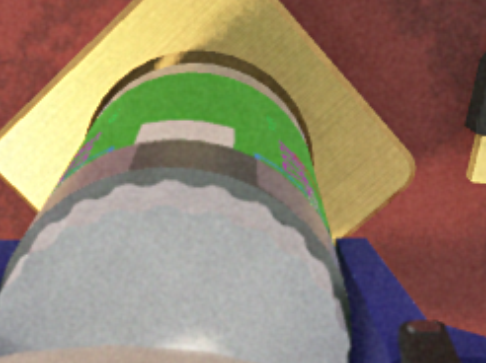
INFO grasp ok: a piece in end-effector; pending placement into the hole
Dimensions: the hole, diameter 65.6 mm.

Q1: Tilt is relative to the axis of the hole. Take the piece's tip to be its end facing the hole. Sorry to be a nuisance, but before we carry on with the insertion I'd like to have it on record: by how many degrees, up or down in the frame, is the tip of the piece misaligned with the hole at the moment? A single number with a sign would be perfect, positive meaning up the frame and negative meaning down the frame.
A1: +3.8°
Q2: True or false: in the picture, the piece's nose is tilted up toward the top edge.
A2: True
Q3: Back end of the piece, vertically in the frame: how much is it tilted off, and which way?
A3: 3.8°, down
